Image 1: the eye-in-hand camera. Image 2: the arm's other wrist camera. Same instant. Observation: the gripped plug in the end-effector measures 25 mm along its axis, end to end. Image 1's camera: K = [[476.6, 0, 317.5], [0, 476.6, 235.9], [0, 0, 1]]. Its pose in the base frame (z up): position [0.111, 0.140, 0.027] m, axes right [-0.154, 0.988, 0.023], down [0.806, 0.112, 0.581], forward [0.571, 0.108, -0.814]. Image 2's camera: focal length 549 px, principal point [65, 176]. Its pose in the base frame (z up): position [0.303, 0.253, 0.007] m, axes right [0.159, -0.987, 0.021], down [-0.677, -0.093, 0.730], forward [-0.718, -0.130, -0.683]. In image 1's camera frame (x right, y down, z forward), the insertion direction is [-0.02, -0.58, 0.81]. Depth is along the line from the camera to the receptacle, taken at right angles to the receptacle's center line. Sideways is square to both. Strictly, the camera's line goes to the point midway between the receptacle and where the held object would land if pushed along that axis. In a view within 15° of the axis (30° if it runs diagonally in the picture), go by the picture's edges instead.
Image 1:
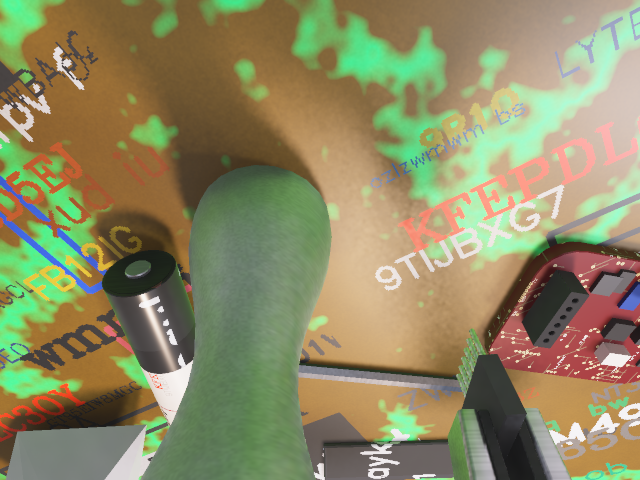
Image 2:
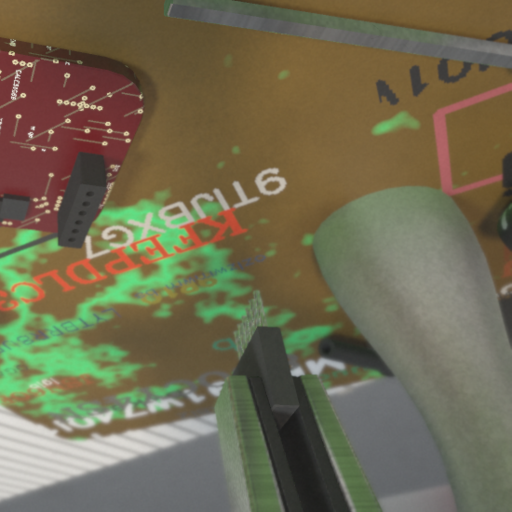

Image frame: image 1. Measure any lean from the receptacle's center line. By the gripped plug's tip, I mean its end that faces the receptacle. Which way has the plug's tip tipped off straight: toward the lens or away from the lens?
Toward the lens, by 3°.
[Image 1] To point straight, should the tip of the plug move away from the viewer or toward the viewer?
away
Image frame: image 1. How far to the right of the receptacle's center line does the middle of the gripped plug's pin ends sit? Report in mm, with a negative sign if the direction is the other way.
-26.9
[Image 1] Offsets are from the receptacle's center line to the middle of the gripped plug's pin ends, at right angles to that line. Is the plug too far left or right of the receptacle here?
left
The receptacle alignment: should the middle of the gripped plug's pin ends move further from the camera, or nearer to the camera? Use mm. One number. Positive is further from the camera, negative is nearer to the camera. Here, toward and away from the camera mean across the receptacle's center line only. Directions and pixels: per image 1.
26.7
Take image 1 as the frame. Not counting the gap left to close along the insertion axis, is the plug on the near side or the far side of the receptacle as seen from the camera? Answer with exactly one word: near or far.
near
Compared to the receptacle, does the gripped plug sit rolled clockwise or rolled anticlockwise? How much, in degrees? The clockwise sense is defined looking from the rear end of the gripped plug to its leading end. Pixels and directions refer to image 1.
12° anticlockwise
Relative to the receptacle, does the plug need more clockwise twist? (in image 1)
Yes.
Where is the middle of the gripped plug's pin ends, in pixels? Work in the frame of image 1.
[464, 353]
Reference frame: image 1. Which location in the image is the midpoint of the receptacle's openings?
[560, 321]
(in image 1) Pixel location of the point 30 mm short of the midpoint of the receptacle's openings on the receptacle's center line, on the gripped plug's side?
[611, 407]
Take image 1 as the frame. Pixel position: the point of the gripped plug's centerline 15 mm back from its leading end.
[486, 404]
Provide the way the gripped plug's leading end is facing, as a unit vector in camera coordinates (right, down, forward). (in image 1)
[-0.09, -0.59, 0.80]
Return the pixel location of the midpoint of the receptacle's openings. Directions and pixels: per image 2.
[80, 218]
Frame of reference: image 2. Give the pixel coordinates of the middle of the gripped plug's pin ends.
[246, 312]
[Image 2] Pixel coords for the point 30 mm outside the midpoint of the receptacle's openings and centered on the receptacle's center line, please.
[87, 336]
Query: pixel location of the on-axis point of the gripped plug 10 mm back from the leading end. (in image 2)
[254, 354]
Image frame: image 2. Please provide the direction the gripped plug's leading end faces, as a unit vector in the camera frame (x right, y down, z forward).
[0.04, -0.72, 0.69]
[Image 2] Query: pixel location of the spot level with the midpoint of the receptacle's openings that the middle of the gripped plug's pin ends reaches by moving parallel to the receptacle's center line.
[226, 240]
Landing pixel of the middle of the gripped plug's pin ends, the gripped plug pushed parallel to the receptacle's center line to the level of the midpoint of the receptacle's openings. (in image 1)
[446, 300]
